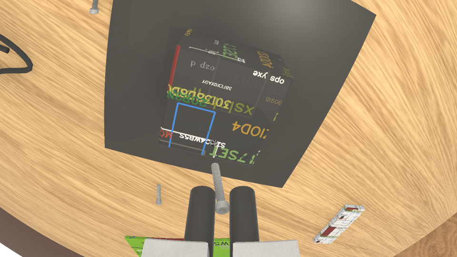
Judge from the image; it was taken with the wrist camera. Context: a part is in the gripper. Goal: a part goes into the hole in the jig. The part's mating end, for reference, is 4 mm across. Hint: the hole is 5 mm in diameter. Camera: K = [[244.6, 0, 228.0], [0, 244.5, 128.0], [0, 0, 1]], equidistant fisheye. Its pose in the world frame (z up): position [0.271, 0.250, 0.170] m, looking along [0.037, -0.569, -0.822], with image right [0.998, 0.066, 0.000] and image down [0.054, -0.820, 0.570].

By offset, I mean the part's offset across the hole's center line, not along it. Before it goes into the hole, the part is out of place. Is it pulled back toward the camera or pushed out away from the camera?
Pulled back
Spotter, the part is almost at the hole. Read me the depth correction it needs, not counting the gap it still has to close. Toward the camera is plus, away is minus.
-2.5 mm
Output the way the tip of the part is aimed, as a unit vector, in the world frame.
[-0.15, -0.02, -0.99]
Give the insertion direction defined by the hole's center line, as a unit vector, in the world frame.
[0.00, 0.00, -1.00]
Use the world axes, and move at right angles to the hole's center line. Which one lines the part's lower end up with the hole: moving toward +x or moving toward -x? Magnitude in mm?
-x, 1.7 mm
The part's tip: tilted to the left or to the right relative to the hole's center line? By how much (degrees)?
Left, 9°
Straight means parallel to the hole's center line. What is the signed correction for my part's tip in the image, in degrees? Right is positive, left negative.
9°
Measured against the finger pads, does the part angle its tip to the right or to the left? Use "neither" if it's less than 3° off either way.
Left
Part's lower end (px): (214, 165)
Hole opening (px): (213, 143)
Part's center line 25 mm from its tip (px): (221, 204)
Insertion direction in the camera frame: [0.00, -0.57, 0.82]
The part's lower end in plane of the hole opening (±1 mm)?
No
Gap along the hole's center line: 20.7 mm
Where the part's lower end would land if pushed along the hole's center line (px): (216, 140)
